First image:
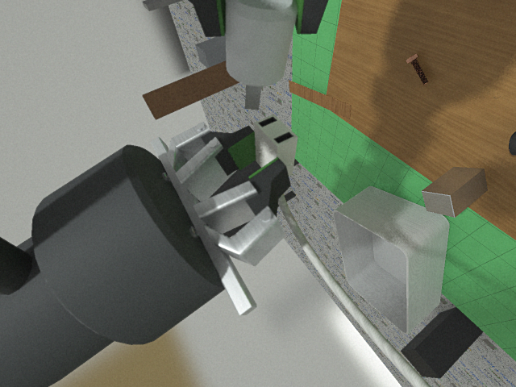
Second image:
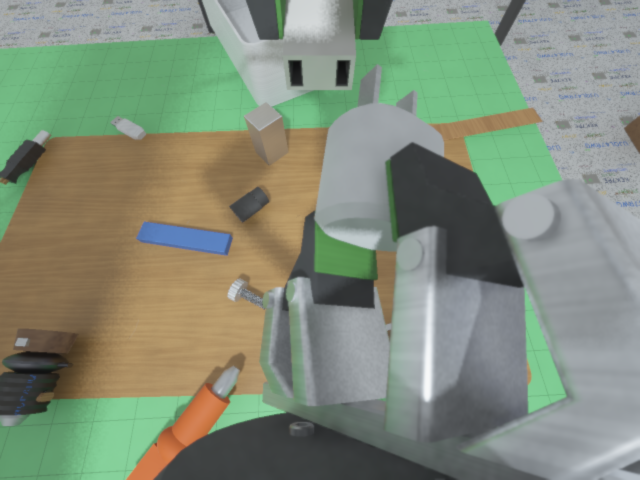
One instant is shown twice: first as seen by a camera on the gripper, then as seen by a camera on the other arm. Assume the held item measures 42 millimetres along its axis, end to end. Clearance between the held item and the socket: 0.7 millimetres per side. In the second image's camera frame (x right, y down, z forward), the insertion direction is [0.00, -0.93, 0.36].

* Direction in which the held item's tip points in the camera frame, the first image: [-0.10, 0.51, 0.85]
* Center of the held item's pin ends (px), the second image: [389, 85]
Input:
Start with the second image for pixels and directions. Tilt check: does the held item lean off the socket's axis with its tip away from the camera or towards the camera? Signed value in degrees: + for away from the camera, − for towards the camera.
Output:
-3
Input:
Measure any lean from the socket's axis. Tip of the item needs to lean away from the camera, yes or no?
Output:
Yes
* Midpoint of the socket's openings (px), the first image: [275, 129]
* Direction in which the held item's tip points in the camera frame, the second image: [0.14, -0.95, 0.29]
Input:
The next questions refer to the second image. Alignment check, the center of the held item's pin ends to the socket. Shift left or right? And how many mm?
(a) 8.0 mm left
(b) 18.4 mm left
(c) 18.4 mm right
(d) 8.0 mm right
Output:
b
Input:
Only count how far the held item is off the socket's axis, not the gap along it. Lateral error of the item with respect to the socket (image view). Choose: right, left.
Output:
Right
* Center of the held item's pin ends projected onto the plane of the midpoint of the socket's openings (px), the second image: [387, 70]
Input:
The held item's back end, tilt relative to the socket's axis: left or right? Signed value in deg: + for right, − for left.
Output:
-9
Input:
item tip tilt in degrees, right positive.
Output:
9
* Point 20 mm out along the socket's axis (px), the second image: [319, 133]
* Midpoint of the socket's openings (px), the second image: [319, 73]
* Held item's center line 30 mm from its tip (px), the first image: [258, 31]
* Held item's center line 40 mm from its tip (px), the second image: [376, 228]
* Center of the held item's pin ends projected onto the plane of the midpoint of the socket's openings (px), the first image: [252, 108]
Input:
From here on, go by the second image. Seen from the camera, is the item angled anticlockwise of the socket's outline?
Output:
No
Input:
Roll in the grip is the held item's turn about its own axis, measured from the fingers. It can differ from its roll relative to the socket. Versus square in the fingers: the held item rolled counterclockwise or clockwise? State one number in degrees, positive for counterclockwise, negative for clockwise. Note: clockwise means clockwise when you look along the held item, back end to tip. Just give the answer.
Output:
0
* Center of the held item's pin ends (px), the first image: [251, 99]
